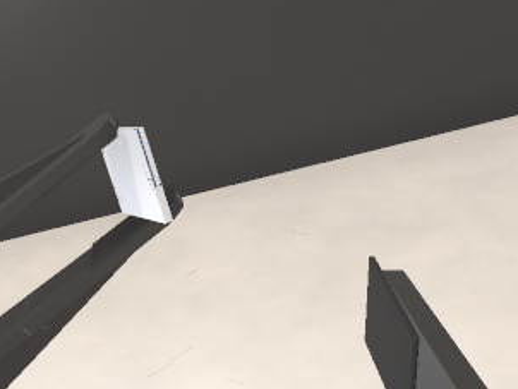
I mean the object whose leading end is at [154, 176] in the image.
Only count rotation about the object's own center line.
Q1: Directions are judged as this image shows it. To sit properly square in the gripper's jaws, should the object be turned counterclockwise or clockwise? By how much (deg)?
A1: 23° counterclockwise
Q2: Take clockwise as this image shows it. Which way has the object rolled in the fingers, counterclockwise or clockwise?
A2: Clockwise
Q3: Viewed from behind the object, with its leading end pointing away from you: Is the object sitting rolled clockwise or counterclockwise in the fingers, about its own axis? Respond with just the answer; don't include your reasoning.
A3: Counterclockwise
